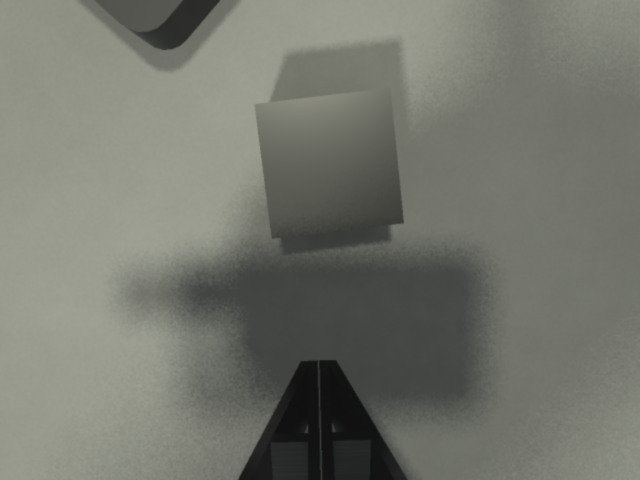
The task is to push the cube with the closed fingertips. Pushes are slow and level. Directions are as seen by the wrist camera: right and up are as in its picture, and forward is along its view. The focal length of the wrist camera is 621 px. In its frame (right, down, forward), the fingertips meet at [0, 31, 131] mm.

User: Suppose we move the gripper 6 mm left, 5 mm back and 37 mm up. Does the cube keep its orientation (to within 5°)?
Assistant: No.

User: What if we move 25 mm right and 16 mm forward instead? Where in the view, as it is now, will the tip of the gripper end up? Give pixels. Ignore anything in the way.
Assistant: [423, 370]
